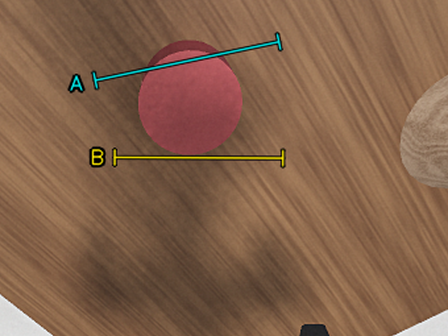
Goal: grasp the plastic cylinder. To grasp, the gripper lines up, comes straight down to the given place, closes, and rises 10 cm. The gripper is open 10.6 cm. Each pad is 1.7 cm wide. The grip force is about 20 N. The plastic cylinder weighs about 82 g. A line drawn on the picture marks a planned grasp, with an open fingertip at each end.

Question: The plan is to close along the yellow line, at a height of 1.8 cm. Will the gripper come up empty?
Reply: Yes
